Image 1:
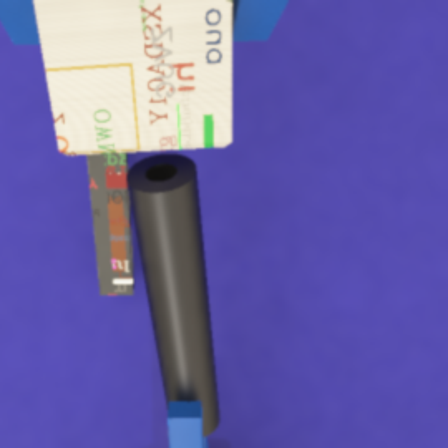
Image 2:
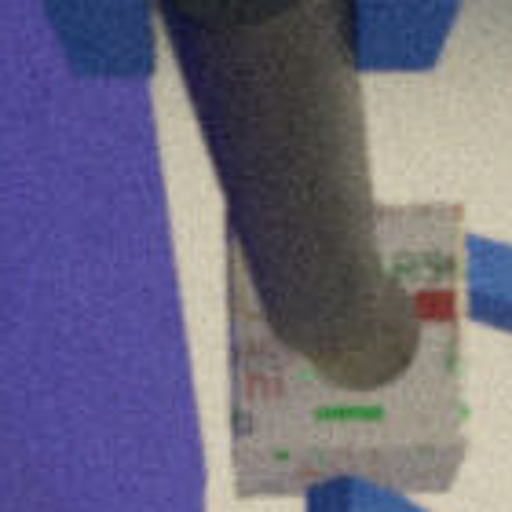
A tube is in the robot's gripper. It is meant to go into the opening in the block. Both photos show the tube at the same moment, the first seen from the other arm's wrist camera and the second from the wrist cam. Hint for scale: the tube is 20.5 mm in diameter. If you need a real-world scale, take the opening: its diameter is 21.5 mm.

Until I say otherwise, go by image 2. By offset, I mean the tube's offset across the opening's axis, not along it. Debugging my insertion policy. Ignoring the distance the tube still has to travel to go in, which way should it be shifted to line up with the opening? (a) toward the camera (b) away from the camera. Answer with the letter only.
b

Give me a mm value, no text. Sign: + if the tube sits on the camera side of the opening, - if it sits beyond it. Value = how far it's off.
1.2

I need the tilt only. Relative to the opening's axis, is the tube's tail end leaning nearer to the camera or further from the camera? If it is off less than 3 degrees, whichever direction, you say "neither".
nearer

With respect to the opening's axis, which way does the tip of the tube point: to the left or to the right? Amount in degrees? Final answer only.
5 degrees right

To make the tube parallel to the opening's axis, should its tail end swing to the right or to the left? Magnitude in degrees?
5 degrees right

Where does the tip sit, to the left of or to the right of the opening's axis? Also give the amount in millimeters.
7.3 mm left

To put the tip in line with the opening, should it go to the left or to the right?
right

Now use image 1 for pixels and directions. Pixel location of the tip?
(161, 172)

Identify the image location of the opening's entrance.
(154, 121)

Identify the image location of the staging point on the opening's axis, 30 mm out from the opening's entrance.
(161, 226)

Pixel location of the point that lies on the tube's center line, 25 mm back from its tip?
(171, 245)

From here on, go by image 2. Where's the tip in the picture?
(321, 294)

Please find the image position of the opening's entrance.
(360, 329)

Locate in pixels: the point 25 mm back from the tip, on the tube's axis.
(309, 239)

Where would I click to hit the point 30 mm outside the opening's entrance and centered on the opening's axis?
(370, 260)

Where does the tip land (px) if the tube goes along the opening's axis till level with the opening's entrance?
(318, 332)

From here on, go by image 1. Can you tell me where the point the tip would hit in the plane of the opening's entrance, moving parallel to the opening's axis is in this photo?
(156, 110)

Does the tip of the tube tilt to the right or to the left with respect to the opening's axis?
left

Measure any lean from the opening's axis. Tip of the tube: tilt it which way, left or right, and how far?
3° to the right

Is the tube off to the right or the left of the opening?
It's off to the right.

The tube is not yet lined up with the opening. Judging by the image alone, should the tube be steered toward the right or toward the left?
Toward the left
